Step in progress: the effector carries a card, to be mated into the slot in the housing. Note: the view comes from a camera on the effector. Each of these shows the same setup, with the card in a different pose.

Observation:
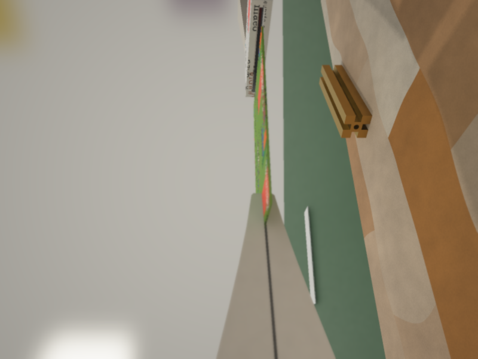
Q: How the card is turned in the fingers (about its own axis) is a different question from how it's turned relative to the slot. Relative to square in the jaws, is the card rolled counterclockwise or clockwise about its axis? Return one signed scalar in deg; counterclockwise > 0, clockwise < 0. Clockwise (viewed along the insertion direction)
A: 0.0
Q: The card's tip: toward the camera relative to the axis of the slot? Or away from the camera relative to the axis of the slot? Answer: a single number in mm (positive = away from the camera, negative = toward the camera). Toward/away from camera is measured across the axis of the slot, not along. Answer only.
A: 0.0
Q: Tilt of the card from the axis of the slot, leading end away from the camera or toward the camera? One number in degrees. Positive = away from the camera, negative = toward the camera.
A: 0.0
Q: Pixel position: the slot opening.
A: (257, 56)
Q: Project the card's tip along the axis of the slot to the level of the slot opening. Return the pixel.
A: (257, 56)

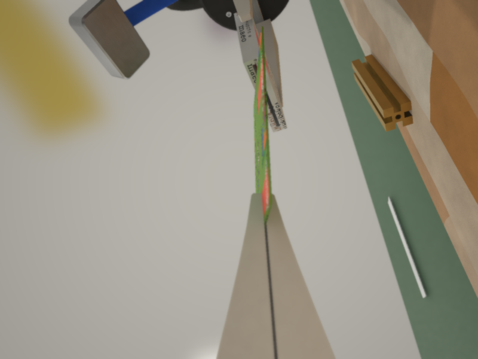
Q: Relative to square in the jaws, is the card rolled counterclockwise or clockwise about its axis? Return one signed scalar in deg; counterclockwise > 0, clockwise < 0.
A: 0.0
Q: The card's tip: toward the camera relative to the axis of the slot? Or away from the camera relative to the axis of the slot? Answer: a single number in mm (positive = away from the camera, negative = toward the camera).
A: -25.4
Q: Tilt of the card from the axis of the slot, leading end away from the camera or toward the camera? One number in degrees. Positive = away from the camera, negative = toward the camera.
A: -1.1
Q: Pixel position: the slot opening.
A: (268, 99)
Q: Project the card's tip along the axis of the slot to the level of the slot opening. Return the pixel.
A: (256, 67)

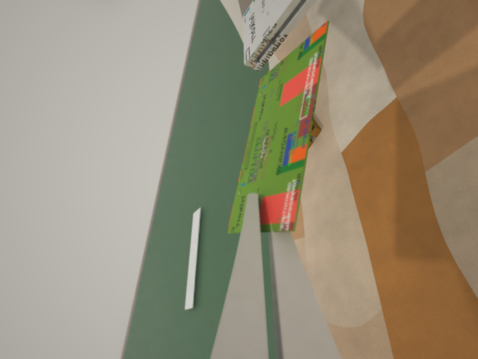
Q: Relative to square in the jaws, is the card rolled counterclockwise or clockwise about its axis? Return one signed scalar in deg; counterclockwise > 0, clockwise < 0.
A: -25.1
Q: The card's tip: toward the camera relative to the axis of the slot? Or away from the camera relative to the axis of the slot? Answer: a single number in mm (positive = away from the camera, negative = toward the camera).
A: 5.5
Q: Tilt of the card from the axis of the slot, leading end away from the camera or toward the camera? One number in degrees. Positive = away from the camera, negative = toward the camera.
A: -9.7
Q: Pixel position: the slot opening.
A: (286, 23)
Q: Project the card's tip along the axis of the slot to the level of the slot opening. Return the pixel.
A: (287, 33)

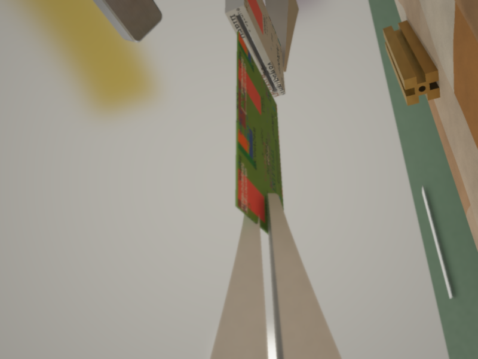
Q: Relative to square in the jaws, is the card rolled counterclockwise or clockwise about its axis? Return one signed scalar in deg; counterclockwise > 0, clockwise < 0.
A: 25.7
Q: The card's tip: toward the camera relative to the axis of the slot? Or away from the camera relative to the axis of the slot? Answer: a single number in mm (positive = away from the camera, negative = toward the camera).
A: -0.4
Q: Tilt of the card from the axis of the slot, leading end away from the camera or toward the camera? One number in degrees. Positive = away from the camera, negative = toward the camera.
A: 0.2
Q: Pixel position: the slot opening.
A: (259, 58)
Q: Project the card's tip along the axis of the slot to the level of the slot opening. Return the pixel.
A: (258, 58)

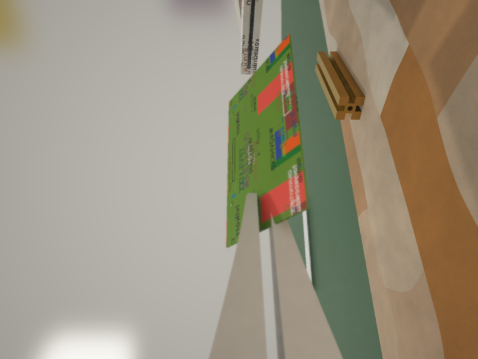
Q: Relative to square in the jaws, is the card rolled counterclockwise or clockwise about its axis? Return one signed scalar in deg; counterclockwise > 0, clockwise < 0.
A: -30.5
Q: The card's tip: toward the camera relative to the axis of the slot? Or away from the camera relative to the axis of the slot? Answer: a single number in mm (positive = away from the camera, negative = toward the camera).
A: 2.1
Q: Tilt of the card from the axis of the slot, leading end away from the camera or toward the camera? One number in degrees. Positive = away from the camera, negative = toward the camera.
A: 0.0
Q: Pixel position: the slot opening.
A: (251, 31)
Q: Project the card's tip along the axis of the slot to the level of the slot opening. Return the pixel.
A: (254, 34)
